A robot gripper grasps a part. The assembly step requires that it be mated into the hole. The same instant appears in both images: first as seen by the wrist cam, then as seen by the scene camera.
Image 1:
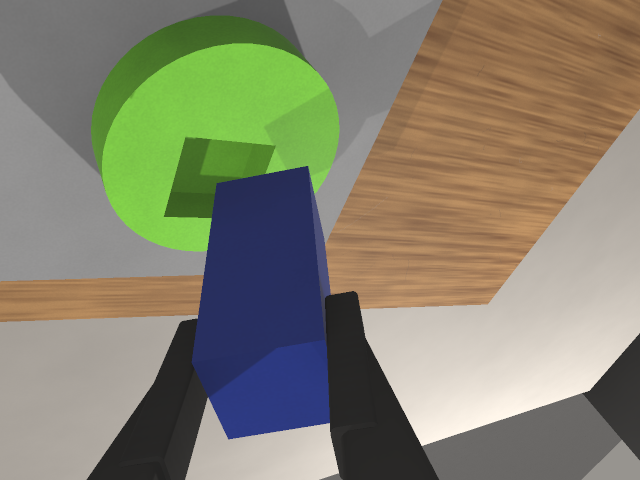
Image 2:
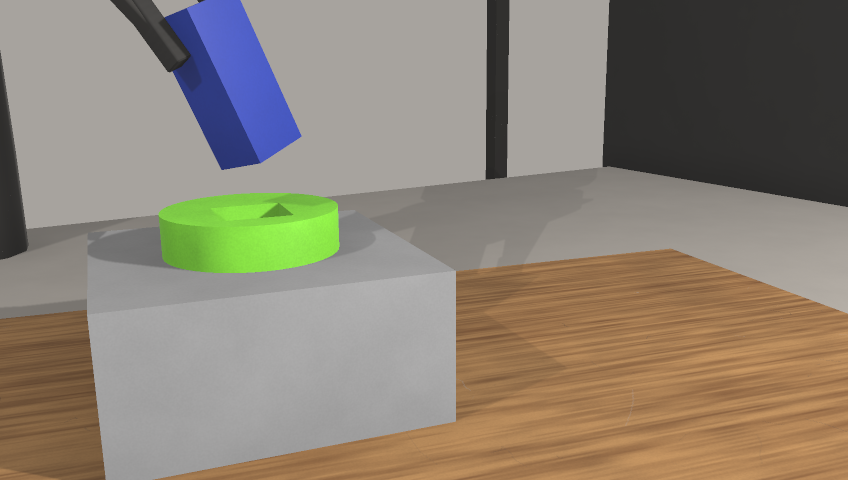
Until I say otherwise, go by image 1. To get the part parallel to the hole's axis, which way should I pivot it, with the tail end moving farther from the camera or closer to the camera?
farther

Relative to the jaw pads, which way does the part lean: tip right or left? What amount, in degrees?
0 deg

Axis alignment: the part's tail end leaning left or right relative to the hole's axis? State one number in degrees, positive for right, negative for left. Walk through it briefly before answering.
Tip at (272,212)
50 mm back along its center line: (273,348)
If it were straight, that would be at (354,351)
The difference has a component of 68.6 px left
At about 4.65 px/mm, that's 68.6 / 4.65 = 14.8 mm
Its tail end leans asin(14.8 / 50) = 17° that way, so its tip points right
Answer: -17

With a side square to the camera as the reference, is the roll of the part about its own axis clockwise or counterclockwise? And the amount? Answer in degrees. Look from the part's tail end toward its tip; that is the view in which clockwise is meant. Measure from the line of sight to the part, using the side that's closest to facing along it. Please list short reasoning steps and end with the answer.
Across its tip, its midline runs from (229,220) to (316,203)
Square to the camera, that would run from (227,212) to (317,212)
So it's rolled about 13° counterclockwise
Answer: counterclockwise, 13 deg

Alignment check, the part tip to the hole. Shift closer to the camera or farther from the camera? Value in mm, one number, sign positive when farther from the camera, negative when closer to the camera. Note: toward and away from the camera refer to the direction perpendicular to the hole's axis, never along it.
0.4

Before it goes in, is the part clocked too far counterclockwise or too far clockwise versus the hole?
counterclockwise

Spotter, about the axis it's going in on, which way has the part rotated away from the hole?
Counterclockwise
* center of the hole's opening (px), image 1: (219,181)
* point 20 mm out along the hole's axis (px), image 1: (241,223)
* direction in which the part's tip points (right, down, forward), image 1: [-0.06, -0.61, 0.79]
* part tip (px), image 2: (261,153)
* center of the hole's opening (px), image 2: (251,211)
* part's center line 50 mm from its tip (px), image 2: (205,35)
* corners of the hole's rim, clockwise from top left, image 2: (210,208), (278,202), (293,215), (220,221)
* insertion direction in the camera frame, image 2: [0.01, 0.97, 0.24]
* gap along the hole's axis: 22.3 mm
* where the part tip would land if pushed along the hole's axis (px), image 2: (264,207)
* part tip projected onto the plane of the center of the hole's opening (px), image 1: (245,166)

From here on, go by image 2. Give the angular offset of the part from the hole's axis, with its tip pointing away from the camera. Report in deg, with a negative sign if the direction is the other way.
5
